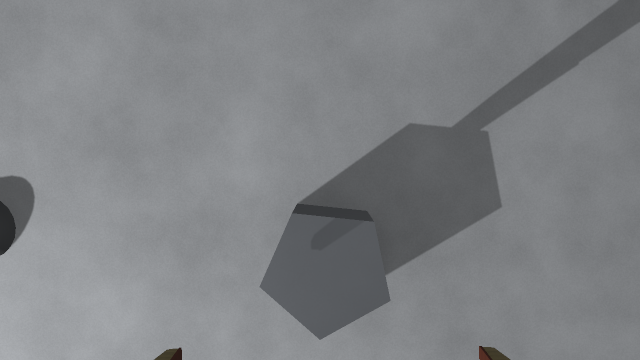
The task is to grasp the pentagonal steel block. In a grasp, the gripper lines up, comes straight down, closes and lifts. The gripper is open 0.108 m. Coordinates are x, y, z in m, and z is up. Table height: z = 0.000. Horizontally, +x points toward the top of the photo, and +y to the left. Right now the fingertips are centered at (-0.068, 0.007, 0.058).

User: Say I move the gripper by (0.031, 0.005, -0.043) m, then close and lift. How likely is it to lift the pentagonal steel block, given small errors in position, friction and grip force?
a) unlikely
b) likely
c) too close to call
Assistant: b
